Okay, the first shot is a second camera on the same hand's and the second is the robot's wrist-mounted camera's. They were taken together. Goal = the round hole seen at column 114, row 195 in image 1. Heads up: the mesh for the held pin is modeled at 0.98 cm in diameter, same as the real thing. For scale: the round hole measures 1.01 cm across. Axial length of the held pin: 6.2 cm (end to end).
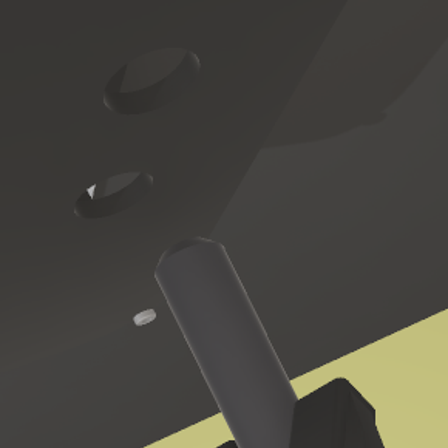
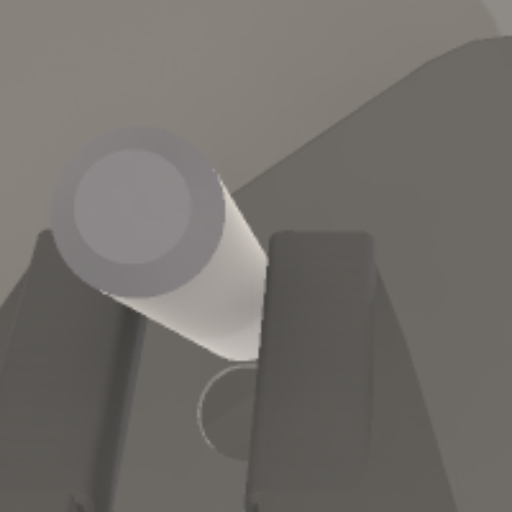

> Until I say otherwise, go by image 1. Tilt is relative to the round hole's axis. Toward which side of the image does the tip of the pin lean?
Right

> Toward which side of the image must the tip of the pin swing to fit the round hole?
Left

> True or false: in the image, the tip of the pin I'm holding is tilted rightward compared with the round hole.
True

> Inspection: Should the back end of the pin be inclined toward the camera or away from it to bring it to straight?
The back end should be inclined 3° away from the camera.

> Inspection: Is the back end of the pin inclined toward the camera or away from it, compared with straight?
The back end is inclined 3° toward the camera.

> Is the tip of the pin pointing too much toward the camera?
No

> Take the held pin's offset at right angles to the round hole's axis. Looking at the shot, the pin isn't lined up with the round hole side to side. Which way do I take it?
Left

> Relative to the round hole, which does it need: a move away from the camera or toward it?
toward

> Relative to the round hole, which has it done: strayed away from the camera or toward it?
away
